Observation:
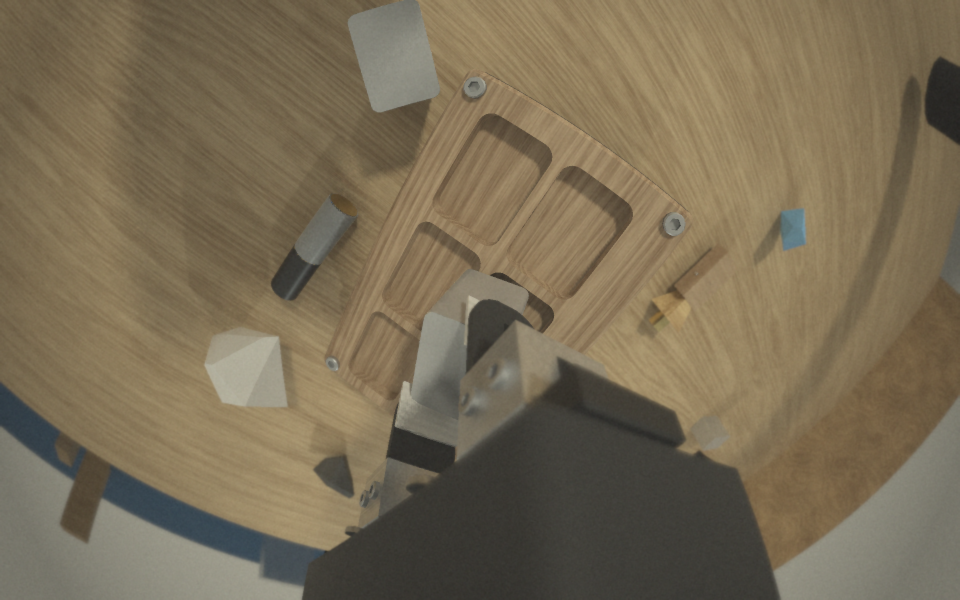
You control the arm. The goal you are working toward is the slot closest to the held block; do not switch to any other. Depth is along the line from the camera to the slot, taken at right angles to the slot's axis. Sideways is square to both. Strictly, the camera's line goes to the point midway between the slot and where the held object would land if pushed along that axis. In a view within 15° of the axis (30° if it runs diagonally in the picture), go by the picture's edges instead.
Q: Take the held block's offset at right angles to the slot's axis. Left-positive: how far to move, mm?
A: -4.8 mm
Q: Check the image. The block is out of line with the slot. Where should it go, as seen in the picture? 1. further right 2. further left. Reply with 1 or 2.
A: 1
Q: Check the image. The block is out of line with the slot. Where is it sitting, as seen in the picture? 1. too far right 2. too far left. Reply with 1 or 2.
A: 2
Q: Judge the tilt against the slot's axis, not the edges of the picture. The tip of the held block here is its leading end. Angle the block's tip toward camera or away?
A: away
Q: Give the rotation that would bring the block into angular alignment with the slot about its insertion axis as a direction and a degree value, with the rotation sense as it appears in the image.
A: clockwise 16 deg
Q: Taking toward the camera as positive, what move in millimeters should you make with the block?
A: -1.6 mm
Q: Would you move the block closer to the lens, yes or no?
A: No
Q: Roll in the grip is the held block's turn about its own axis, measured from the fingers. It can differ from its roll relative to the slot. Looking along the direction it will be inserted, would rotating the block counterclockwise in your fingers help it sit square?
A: No
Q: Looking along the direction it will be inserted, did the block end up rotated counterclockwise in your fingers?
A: Yes
